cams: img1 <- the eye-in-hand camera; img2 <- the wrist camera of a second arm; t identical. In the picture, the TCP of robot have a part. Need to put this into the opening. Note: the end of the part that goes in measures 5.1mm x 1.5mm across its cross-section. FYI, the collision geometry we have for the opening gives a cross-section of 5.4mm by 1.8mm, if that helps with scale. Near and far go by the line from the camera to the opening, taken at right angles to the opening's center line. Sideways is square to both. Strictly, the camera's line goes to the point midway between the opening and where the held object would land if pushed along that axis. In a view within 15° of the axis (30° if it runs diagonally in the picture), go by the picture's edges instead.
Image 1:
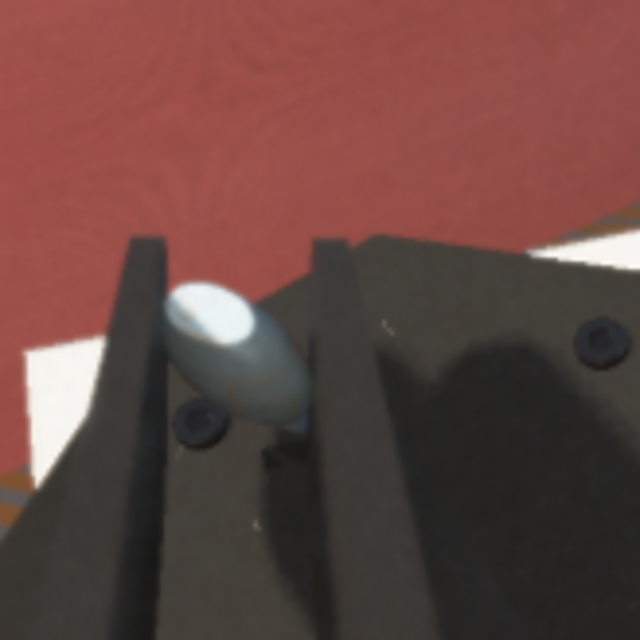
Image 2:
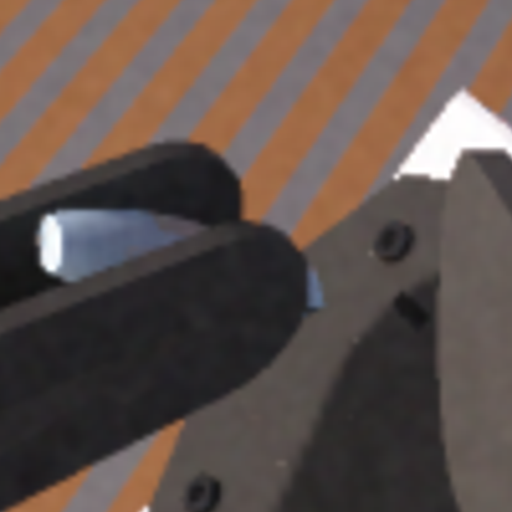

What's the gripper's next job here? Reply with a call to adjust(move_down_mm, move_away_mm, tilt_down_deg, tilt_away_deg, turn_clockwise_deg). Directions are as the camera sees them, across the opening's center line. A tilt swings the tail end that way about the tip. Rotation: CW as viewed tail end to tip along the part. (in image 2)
adjust(-2.8, -0.6, -17, -3, -31)
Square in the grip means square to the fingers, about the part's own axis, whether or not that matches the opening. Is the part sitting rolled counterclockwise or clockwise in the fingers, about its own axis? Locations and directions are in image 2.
clockwise
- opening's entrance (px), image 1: x=298, y=452
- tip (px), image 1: x=275, y=416
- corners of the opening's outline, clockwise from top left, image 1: x=261, y=448, x=333, y=434, x=336, y=455, x=264, y=470
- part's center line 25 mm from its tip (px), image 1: x=217, y=327
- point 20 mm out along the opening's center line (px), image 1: x=248, y=310
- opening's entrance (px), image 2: x=409, y=310
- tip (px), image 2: x=316, y=289
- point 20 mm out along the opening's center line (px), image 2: x=266, y=222
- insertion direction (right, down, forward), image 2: [0.64, 0.43, 0.64]
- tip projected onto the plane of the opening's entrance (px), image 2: x=390, y=334
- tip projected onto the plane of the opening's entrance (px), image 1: x=300, y=486
